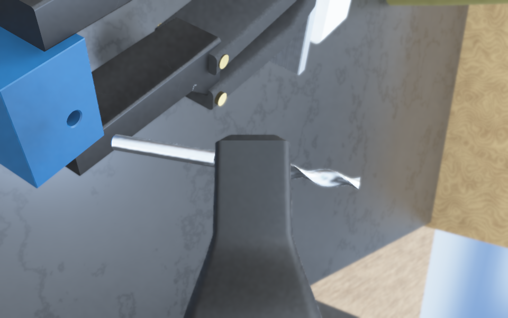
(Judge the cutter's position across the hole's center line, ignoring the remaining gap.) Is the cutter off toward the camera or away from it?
toward

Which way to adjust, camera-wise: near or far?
Far.

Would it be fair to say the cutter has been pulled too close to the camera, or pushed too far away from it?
pulled

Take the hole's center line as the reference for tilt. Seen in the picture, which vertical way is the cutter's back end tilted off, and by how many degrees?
Up, 19°

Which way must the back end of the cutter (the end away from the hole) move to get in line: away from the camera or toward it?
Toward it

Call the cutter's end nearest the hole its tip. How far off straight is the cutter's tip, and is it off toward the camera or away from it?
3°, toward the camera
